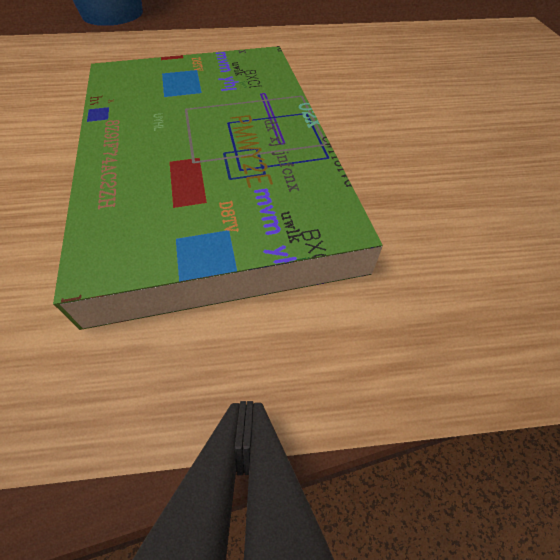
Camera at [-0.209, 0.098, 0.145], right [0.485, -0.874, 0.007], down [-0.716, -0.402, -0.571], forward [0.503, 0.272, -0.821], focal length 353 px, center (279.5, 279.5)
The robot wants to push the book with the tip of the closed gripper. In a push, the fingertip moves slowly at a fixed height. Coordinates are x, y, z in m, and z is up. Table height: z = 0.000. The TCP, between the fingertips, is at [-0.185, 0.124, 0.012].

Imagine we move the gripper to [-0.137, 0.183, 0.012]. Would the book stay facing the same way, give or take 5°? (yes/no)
yes
